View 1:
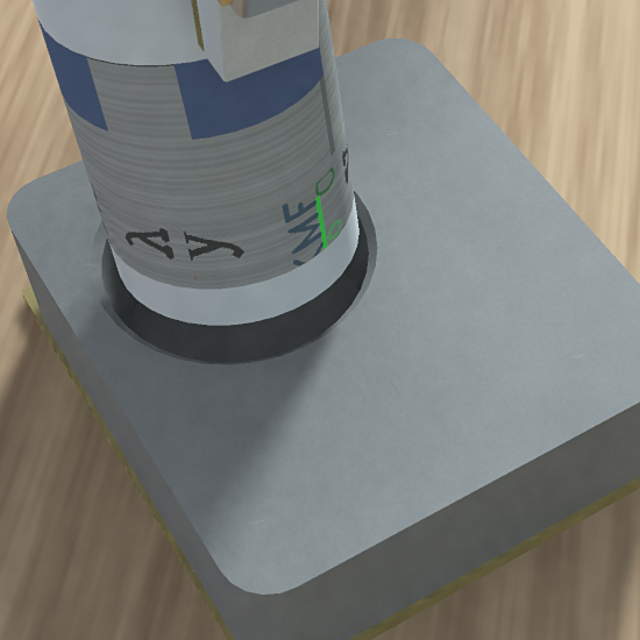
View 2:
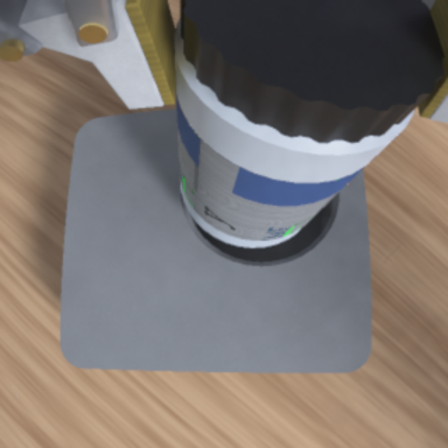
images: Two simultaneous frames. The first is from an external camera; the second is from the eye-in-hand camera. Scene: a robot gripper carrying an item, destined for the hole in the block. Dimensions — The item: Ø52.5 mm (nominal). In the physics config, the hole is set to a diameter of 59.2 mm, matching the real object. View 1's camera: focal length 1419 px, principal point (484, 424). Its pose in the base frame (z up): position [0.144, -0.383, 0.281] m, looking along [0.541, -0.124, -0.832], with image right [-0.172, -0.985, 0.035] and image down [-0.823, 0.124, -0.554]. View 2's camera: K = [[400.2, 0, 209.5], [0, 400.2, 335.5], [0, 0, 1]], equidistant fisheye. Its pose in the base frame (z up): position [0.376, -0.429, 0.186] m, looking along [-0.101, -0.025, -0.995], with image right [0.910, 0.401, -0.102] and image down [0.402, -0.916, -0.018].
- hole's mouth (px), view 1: (235, 249)
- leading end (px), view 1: (239, 246)
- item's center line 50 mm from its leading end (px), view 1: (195, 50)
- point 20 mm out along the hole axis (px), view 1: (224, 187)
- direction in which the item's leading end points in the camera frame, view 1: [0.04, 0.66, 0.75]
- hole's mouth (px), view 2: (260, 188)
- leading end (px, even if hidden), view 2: (249, 182)
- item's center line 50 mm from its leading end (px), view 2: (276, 114)
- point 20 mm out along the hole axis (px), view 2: (261, 167)
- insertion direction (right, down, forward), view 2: [0.10, 0.02, 0.99]
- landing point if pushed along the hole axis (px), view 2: (249, 187)
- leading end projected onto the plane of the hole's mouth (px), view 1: (242, 262)
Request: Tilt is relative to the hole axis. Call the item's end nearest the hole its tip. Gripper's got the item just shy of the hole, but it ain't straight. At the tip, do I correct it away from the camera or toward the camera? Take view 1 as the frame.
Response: Away
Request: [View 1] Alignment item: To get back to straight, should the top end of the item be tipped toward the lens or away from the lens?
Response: The top end should be tipped 8° toward the lens.
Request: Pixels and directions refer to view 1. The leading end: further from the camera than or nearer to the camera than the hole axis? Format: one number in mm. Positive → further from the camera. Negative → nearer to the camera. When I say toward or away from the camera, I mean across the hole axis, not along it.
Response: -3.9
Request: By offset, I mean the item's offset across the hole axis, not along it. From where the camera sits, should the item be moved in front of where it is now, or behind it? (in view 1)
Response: behind
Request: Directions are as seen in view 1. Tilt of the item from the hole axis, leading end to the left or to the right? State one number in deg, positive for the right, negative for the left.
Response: 3
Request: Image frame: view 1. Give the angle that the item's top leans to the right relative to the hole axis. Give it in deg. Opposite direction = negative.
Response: -3
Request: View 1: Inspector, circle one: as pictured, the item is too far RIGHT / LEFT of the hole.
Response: Right
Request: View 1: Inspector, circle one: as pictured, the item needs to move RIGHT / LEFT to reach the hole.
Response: Left
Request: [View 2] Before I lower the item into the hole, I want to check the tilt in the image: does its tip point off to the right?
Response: No
